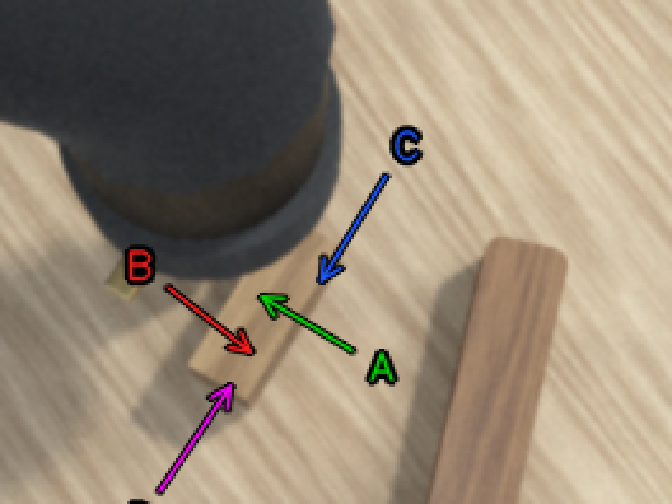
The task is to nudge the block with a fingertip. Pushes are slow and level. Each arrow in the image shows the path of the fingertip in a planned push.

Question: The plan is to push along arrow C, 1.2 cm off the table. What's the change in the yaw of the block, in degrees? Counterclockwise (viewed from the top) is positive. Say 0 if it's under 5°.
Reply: -9
